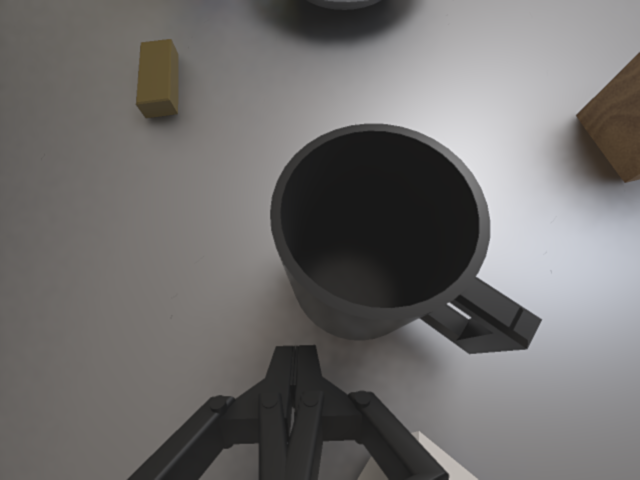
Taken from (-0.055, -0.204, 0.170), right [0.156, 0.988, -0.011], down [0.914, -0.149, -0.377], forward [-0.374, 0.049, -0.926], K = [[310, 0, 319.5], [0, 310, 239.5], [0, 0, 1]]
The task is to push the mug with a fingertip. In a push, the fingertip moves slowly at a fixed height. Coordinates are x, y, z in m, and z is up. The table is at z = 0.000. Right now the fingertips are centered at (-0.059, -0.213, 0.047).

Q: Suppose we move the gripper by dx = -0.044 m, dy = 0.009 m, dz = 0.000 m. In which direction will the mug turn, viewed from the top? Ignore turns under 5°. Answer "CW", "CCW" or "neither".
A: CW

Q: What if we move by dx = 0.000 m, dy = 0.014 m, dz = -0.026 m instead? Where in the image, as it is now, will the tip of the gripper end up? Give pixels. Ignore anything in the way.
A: (331, 353)

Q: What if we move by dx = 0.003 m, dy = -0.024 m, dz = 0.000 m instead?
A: (232, 376)

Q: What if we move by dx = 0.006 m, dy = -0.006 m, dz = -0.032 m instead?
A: (290, 373)
